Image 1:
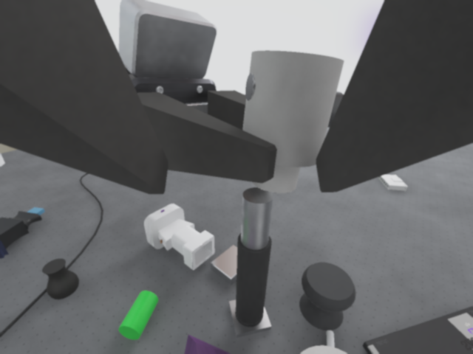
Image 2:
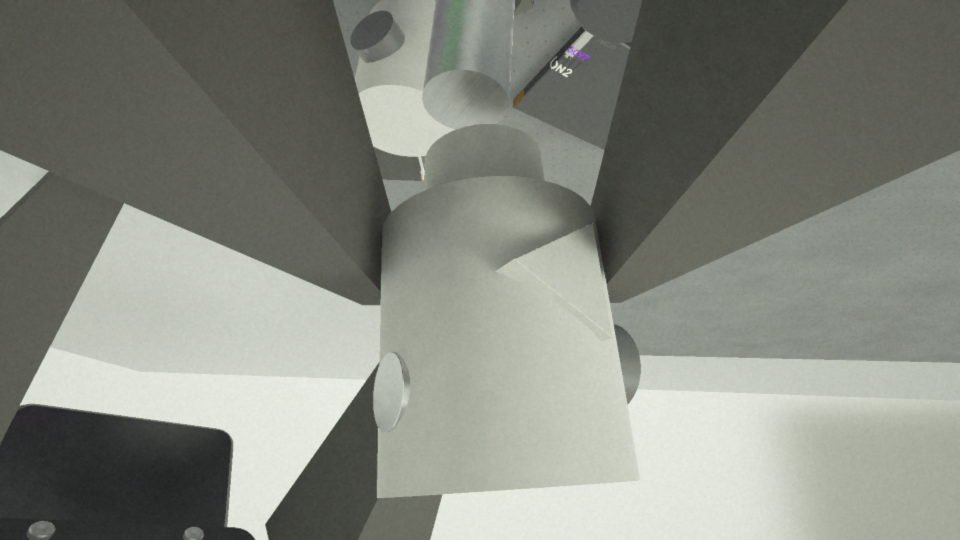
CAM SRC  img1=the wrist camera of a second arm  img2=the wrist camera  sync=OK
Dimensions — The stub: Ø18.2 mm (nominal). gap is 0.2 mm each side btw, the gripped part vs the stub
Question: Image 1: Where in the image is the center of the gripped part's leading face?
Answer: (273, 183)
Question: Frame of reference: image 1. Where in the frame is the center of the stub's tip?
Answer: (257, 195)
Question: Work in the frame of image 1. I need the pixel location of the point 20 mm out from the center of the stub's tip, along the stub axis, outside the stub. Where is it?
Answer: (260, 164)
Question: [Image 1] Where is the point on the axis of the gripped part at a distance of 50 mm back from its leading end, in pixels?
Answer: (290, 90)
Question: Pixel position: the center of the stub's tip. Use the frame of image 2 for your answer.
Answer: (465, 102)
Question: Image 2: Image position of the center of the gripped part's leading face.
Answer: (482, 161)
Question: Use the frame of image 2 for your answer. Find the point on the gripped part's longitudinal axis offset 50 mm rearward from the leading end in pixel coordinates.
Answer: (501, 398)
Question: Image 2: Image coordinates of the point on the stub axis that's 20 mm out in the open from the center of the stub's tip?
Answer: (457, 184)
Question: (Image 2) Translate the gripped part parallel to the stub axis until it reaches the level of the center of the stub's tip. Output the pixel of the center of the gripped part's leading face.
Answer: (485, 126)
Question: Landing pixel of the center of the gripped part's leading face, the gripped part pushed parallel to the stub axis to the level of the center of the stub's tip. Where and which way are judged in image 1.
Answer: (272, 197)
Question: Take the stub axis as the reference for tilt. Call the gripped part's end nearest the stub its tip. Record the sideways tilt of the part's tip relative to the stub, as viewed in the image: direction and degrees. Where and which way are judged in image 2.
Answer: Left, 7.3°
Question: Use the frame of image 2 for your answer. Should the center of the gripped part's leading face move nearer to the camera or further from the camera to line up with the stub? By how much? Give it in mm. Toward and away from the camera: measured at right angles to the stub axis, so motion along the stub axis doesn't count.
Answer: Nearer, 7.0 mm
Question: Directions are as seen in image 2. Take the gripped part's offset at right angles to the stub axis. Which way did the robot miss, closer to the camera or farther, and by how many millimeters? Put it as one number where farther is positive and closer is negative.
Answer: +7.0 mm
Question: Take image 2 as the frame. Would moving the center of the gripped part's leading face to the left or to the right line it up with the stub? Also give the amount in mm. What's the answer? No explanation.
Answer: Left, 4.8 mm
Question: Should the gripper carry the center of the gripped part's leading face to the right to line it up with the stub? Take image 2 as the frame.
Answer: No
